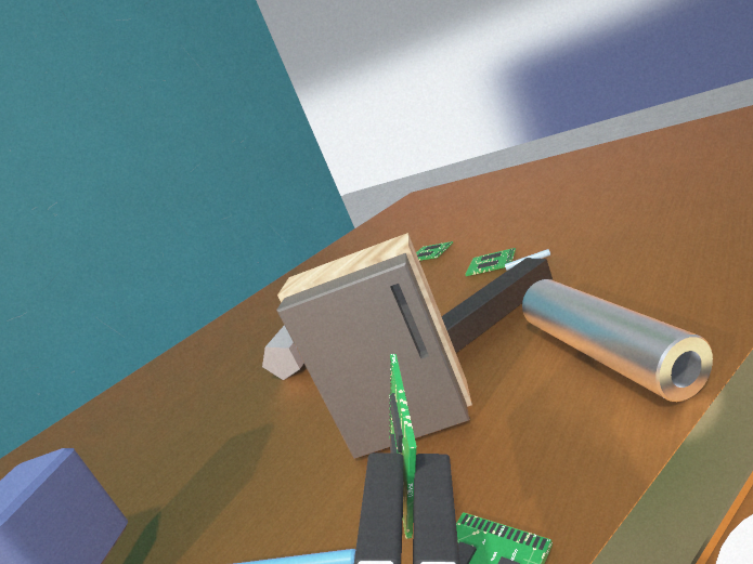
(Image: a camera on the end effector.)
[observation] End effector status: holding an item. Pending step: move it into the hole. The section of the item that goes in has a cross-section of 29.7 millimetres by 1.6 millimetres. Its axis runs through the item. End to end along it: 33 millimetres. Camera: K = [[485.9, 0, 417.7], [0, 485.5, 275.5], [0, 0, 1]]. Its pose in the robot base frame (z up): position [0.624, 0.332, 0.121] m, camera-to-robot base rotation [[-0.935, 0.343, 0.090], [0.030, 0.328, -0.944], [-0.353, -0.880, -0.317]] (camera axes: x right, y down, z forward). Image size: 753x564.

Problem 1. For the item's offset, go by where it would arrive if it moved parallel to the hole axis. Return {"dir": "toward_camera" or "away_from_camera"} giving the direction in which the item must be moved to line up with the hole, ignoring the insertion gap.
{"dir": "toward_camera"}
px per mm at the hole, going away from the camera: 2.5
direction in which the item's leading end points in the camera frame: [-0.17, -0.46, 0.87]
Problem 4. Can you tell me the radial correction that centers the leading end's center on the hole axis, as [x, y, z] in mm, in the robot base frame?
[-6.2, 0.0, 0.5]
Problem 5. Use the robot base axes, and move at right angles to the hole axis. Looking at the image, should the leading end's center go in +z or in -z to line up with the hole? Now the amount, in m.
+z, 0.0005 m
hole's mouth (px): [410, 322]
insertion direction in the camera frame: [-0.03, -0.33, 0.94]
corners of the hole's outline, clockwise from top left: [389, 286], [398, 283], [429, 356], [420, 359]
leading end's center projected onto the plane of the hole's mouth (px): [394, 328]
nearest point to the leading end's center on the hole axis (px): [412, 388]
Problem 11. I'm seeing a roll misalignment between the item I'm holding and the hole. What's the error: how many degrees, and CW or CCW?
22° CW
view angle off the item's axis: 42°
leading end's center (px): [392, 396]
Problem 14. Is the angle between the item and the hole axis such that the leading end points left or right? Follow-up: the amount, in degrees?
left, 8°
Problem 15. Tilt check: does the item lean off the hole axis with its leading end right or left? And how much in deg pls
left, 8°
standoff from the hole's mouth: 0.0442 m
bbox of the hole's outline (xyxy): [389, 283, 429, 359]
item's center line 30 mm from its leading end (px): [408, 485]
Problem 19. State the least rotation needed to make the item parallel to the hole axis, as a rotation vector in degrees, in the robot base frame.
[11, 0, -5]
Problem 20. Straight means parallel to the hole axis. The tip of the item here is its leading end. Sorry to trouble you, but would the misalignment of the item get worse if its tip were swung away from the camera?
No
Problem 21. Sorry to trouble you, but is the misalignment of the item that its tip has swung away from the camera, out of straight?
No
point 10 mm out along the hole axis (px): [410, 334]
